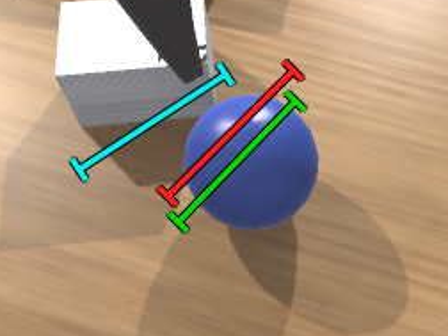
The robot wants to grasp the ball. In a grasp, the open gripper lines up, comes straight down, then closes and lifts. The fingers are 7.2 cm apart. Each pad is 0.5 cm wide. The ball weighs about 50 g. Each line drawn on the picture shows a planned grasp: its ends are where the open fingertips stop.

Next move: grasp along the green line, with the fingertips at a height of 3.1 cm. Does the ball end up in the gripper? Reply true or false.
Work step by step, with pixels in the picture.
Open fingertips: (178, 222) and (295, 101)
Way in: clear.
The fingers overlap it by 2.3 cm from their tips.
Width at the pads: 5.2 cm
Once gripped, the pads press on it about 10° from head-on.
Weight: about 50 g
Center of mass: (251, 163), 0.3 cm horizontally from the middle of where it's gripped
The pads can hold that.
Answer: true
